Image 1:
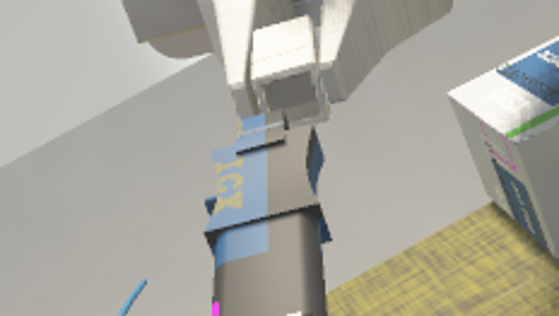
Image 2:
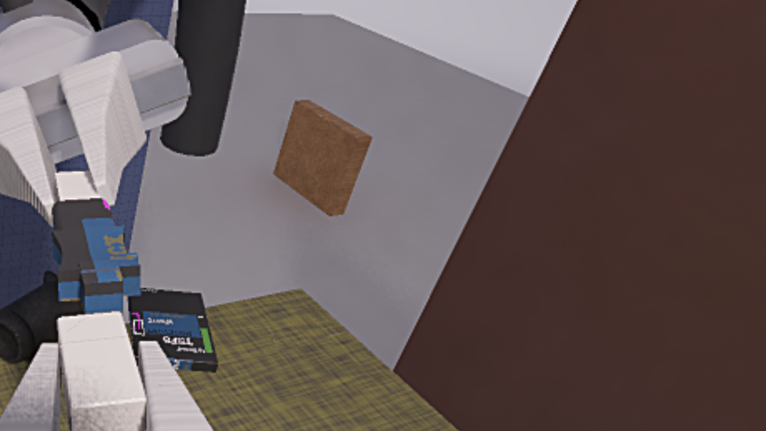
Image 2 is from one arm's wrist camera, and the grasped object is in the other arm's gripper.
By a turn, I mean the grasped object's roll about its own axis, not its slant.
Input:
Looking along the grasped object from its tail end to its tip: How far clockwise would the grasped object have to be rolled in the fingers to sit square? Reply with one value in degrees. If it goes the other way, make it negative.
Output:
+17
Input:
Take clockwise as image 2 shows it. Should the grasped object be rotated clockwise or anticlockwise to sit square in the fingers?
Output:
Anticlockwise
